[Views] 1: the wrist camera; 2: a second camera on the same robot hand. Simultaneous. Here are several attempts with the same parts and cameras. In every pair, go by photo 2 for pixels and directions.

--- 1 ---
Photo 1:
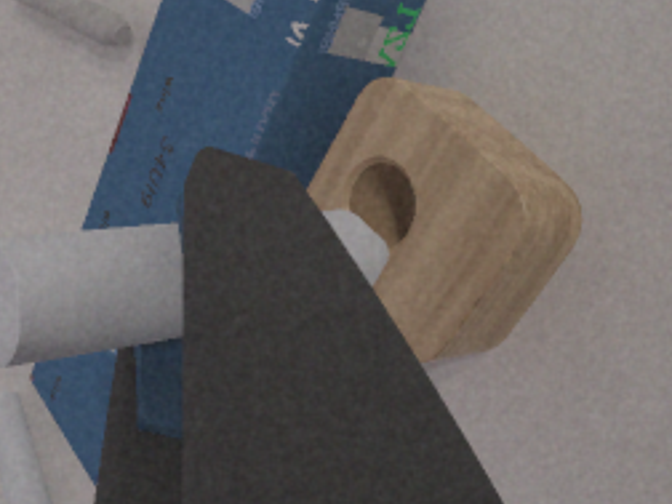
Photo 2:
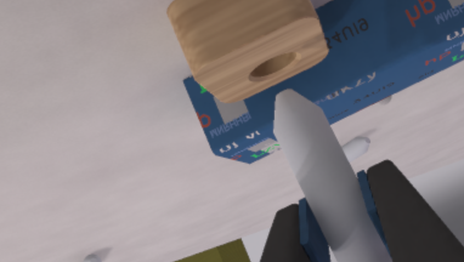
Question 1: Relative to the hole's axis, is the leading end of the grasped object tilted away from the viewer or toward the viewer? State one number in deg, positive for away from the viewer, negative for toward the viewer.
3
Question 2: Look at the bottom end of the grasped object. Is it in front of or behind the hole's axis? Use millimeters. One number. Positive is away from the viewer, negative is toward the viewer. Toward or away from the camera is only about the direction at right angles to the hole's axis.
-11.7
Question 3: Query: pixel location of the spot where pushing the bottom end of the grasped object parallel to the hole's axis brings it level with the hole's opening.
(266, 55)
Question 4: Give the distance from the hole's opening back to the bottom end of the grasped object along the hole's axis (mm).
11.3 mm

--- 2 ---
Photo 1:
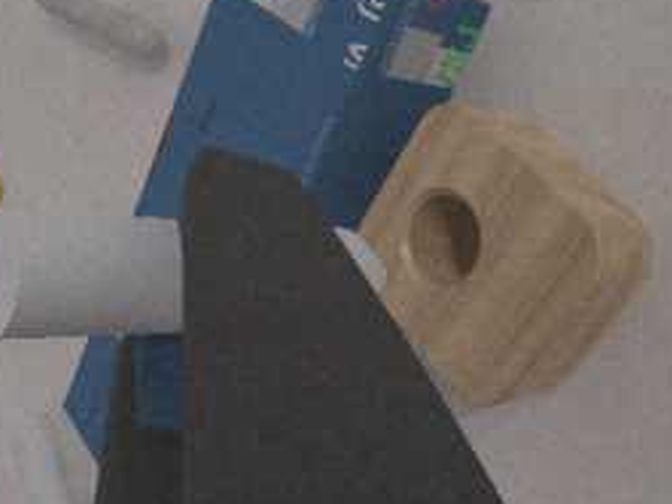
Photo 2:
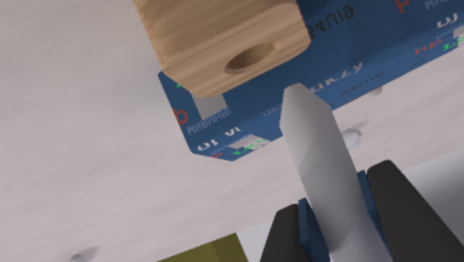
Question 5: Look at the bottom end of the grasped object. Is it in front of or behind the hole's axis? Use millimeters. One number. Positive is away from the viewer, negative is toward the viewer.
-1.2
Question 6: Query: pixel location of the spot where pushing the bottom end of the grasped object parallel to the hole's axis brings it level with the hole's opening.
(273, 47)
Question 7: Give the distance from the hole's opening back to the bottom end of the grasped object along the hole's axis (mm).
11.8 mm
